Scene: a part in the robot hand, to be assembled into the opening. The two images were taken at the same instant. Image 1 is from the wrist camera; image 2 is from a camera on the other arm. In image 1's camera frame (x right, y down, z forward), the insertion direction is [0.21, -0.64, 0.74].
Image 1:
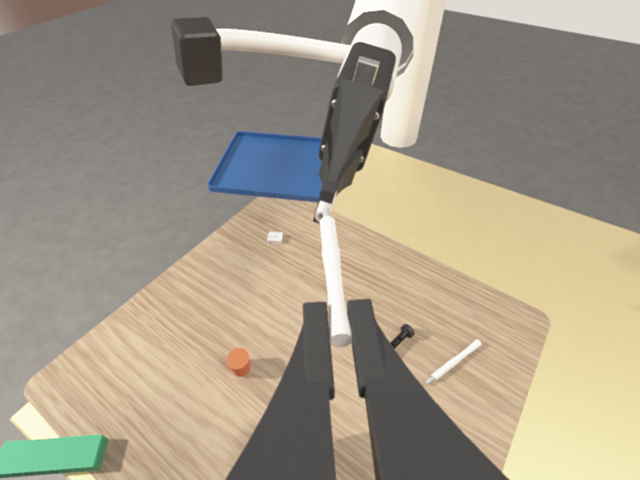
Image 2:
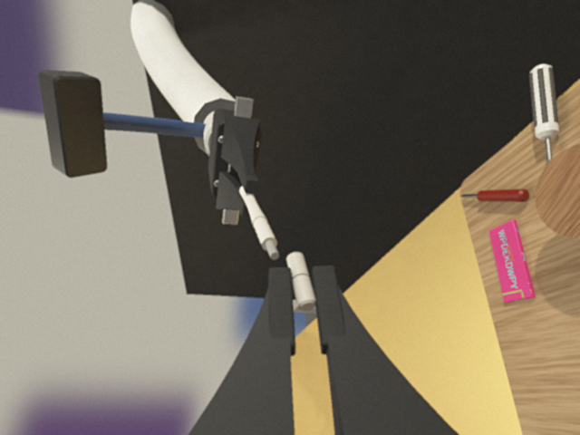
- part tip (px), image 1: [326, 210]
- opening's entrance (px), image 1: [321, 217]
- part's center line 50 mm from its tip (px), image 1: [334, 284]
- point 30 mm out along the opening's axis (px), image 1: [308, 257]
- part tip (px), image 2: [274, 255]
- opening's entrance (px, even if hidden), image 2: [295, 258]
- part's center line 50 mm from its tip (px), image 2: [253, 207]
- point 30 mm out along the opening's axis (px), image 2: [283, 211]
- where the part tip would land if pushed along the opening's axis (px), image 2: [276, 262]
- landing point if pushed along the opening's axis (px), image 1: [327, 205]

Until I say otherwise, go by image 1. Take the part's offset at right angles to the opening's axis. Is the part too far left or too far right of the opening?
right

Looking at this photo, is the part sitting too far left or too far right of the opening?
It's sitting too far right.

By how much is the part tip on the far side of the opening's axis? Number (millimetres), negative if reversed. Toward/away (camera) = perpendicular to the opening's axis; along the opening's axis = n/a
-8

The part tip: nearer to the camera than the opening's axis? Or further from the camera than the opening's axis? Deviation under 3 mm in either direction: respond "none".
nearer

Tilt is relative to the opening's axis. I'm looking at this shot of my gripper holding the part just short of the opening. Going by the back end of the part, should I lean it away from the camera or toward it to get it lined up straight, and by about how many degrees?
Away from the camera, 7°

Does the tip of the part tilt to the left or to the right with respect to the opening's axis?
left
